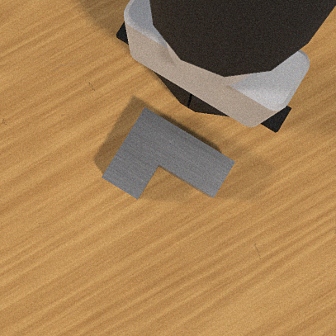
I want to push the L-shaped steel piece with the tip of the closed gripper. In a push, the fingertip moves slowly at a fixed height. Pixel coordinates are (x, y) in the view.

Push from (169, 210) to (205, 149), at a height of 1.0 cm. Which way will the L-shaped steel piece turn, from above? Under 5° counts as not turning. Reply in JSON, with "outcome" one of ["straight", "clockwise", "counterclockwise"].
{"outcome": "counterclockwise"}
